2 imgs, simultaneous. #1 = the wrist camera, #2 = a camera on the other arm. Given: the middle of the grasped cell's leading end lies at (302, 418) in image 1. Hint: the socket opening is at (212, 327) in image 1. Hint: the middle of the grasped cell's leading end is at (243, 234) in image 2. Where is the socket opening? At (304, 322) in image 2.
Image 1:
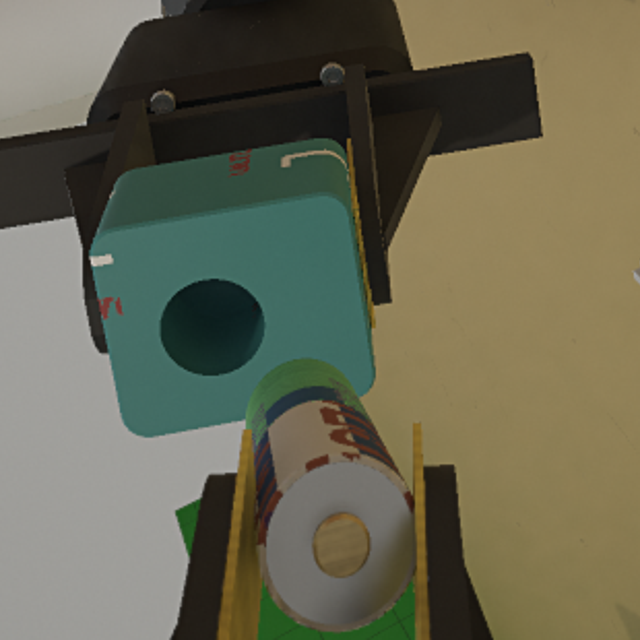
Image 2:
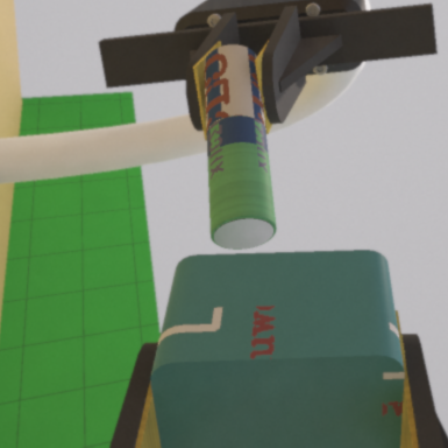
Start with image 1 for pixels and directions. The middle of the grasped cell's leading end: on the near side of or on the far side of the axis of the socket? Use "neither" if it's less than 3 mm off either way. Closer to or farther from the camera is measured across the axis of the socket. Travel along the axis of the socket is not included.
neither
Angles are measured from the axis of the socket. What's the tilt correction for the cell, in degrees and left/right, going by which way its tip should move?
2° right
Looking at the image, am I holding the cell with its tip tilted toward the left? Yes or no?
Yes
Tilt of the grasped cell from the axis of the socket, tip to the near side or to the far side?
far side
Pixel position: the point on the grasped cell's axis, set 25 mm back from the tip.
(318, 468)
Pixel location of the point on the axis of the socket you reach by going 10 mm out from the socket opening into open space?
(206, 365)
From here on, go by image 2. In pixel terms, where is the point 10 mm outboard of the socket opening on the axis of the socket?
(304, 281)
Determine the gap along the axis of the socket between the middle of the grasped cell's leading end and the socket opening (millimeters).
24.8
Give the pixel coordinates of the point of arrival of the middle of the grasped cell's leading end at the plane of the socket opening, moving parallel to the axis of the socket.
(233, 329)
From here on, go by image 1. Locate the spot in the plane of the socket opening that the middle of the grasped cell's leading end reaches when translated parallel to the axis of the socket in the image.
(303, 317)
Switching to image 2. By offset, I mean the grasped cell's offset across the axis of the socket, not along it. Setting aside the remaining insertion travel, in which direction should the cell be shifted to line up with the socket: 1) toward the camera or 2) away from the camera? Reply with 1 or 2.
1
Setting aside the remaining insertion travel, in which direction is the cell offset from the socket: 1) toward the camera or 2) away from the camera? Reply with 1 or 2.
2
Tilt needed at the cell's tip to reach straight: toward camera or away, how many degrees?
Toward, 20°
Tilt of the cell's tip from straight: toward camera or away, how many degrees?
Away, 20°
